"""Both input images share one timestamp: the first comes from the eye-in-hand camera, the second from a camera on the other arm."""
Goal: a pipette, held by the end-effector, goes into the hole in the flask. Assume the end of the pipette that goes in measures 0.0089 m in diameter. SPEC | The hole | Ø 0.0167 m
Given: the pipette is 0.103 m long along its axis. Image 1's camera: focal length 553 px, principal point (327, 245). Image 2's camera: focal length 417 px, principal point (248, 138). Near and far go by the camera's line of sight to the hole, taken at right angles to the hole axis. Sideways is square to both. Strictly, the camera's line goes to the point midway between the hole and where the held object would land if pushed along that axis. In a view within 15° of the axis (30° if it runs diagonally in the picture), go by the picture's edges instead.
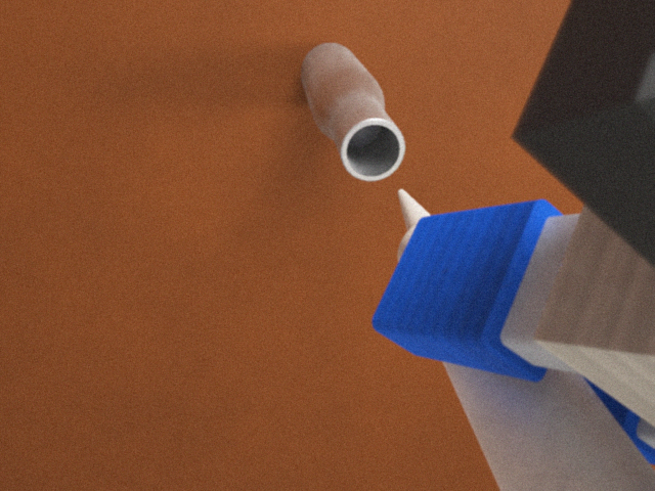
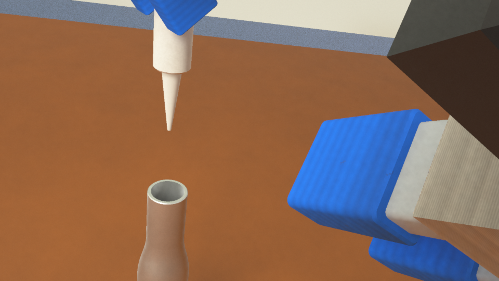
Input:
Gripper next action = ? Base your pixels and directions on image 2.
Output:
It's lined up and straight, so guide it straight in.
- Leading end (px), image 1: (401, 192)
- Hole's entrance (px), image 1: (373, 151)
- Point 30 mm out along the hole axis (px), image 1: (393, 188)
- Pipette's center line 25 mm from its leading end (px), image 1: (428, 238)
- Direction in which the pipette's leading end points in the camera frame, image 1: [-0.11, -0.47, 0.88]
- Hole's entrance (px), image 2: (167, 191)
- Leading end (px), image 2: (169, 129)
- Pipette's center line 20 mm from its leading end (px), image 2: (171, 89)
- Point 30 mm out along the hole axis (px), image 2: (170, 140)
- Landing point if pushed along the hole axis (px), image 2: (166, 192)
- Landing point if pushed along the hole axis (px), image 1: (374, 147)
